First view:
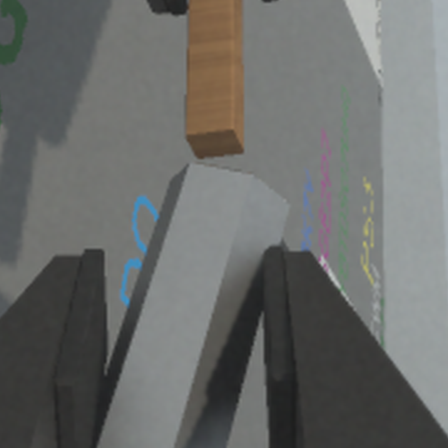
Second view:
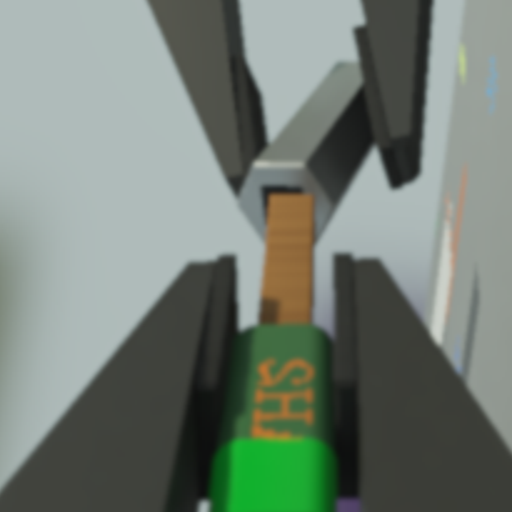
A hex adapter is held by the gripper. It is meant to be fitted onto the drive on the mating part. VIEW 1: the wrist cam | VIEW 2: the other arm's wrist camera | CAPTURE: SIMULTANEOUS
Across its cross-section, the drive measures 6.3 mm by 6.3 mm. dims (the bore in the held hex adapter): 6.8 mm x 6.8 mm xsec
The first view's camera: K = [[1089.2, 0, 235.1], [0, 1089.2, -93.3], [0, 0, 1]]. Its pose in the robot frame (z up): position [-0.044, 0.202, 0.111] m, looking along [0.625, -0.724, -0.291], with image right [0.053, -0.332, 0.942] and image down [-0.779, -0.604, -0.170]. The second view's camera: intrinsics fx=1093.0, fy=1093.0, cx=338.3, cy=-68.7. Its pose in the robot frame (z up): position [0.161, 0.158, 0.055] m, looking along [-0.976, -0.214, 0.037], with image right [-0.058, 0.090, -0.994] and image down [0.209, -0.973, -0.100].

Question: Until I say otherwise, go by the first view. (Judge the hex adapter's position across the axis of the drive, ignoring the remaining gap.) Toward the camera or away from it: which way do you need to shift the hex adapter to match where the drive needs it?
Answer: Toward
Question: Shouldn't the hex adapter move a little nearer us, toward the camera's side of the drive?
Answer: Yes
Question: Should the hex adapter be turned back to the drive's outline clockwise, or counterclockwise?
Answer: counterclockwise
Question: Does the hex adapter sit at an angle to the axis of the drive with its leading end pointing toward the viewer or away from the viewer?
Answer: Toward
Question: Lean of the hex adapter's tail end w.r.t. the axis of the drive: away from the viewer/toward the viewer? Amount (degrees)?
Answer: 4.5 deg away
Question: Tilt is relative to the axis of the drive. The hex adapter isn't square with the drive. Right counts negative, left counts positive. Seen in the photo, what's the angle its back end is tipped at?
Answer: 16.0°
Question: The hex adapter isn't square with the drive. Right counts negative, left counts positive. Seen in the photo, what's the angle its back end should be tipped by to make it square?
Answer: -16.0°
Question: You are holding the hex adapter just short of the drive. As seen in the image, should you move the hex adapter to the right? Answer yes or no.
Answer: No
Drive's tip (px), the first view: (214, 144)
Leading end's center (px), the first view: (229, 190)
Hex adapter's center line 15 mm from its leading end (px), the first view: (194, 309)
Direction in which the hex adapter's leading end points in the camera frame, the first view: [0.27, -0.77, 0.58]
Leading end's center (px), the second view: (283, 206)
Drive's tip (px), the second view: (292, 214)
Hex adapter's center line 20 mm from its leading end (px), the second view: (323, 150)
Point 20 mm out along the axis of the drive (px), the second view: (296, 153)
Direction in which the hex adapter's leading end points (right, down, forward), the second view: [-0.28, 0.23, -0.93]
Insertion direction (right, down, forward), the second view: [0.01, 0.24, -0.97]
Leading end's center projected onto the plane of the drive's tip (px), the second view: (282, 225)
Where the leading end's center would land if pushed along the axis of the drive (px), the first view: (229, 149)
